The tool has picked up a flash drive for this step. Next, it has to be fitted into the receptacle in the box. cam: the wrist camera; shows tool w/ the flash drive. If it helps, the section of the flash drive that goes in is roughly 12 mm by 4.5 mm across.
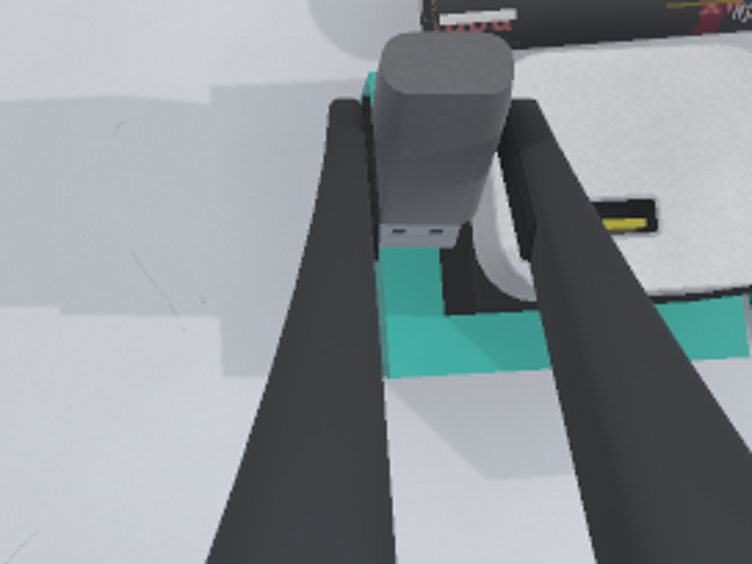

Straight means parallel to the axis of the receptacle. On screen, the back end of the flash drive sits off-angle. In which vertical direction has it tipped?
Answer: Up

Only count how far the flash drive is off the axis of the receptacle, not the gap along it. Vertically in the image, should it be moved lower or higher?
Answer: Higher

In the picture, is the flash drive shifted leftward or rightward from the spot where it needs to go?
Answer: It's shifted leftward.

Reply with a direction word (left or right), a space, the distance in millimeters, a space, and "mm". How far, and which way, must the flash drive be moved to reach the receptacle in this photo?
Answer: right 30.8 mm

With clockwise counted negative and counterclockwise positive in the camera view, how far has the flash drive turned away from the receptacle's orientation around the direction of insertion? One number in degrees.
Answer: -4°

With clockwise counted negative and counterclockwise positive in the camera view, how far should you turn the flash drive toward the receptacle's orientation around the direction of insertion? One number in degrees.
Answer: +4°

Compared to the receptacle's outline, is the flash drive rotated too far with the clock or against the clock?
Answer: with
